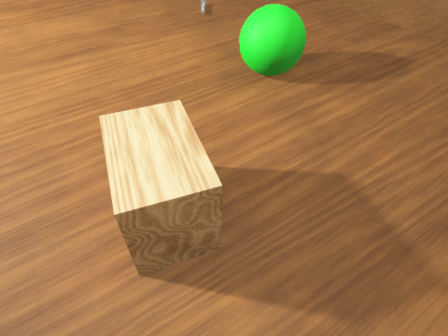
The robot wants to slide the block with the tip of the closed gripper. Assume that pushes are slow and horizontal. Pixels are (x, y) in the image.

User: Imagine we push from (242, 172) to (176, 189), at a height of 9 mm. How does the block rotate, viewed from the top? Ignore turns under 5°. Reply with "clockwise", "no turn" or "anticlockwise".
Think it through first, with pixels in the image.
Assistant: In the image, it goes mostly left.
The center of mass is at (160, 183). Projected to the push's height, it's at (164, 203).
The push's line passes above the center of mass.
Pushing left, above the center of mass, turns it counterclockwise.
Answer: anticlockwise
